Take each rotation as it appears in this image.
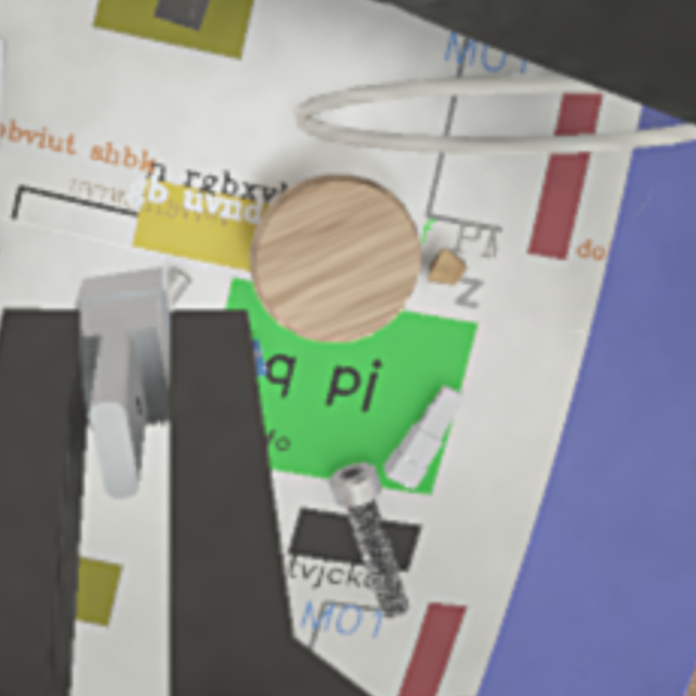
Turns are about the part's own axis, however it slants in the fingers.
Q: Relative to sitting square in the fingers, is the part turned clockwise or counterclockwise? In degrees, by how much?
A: counterclockwise, 9°
